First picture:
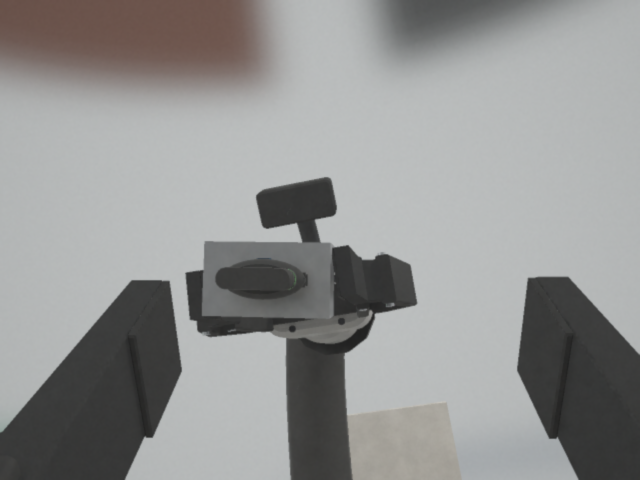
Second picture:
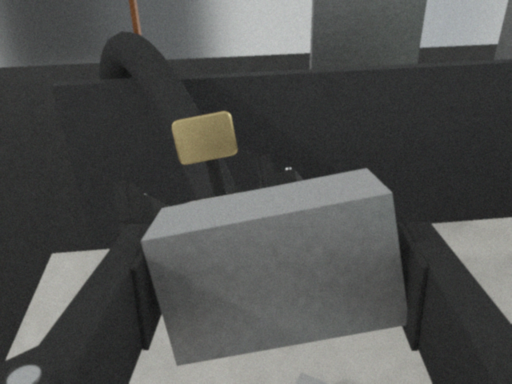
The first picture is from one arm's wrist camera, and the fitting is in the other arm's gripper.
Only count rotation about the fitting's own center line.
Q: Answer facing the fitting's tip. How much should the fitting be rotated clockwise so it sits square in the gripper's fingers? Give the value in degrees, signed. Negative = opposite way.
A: -10

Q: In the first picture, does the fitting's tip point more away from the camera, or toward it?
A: toward
